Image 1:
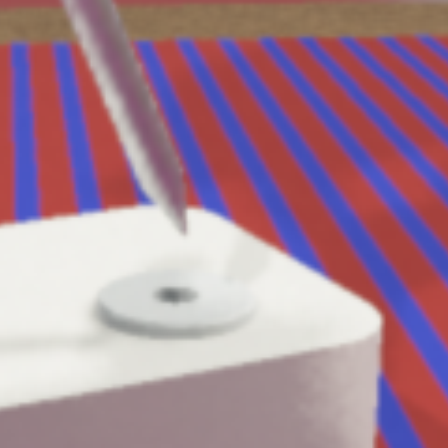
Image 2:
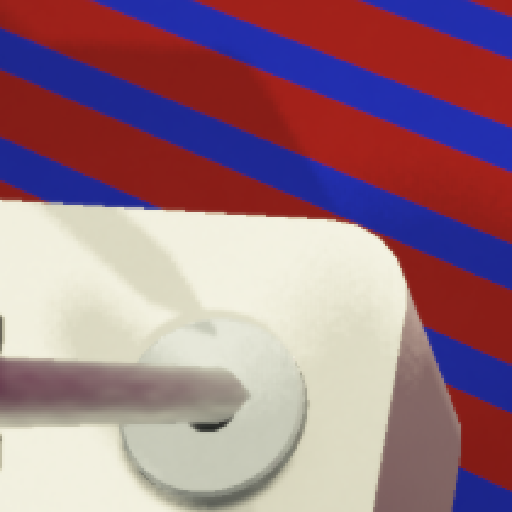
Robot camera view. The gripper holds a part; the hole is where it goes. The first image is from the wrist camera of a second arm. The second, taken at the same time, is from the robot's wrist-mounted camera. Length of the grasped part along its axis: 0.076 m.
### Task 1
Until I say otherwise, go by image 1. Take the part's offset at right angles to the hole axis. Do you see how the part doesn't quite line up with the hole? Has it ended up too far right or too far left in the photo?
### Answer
It's ended up too far right.

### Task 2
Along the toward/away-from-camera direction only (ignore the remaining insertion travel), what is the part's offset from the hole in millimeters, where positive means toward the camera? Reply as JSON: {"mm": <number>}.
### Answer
{"mm": 6.2}

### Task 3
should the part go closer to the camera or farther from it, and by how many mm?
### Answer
farther from the camera, 6.2 mm

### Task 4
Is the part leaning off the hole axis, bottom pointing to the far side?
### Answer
yes

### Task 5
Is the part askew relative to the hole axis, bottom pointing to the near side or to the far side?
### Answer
far side

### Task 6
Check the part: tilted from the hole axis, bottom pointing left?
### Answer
no

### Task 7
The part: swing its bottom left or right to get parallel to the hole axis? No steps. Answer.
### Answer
left
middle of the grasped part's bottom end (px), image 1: (185, 235)
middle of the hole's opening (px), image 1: (175, 294)
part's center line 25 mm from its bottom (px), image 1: (91, 9)
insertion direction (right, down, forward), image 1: [0.03, 0.96, 0.29]
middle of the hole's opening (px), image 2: (209, 404)
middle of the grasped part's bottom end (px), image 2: (247, 395)
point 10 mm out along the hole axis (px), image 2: (178, 362)
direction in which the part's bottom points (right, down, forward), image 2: [0.32, -0.06, 0.95]
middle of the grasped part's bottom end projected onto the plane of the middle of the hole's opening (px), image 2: (271, 430)
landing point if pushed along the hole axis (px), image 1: (185, 316)
